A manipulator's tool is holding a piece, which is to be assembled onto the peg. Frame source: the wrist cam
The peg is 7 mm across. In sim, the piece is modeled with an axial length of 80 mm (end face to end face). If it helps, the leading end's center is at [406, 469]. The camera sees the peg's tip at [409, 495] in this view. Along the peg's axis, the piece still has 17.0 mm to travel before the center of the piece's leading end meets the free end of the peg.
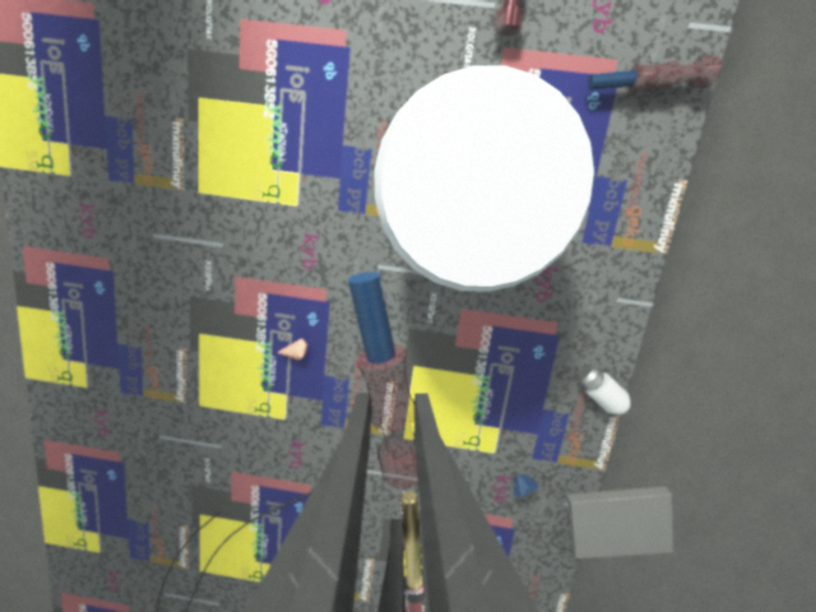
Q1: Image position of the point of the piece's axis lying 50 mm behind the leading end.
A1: [381, 358]
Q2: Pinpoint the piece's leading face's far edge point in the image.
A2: [405, 452]
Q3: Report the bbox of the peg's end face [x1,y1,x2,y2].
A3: [402, 490, 416, 500]
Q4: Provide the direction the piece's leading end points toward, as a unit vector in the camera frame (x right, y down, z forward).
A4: [0.16, 0.91, 0.39]
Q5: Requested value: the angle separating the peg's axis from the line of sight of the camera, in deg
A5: 48 degrees
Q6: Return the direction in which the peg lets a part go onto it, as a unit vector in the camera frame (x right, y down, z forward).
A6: [0.05, 0.95, 0.30]
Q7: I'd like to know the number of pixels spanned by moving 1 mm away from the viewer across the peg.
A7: 1.8
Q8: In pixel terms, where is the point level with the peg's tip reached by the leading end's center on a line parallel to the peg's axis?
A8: [408, 505]
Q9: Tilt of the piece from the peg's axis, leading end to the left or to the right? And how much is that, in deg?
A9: right, 7 degrees
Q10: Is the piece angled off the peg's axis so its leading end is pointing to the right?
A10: yes
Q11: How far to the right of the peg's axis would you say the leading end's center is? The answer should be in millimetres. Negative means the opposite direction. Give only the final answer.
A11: -0.6
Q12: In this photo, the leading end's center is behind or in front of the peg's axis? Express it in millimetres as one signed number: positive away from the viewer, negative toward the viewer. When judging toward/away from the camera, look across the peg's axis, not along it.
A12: -5.1
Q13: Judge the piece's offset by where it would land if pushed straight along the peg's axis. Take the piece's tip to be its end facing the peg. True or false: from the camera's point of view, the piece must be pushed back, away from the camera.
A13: True
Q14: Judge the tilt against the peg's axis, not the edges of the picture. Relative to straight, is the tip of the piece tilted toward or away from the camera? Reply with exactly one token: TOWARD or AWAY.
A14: AWAY
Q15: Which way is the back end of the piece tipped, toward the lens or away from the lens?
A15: Toward the lens
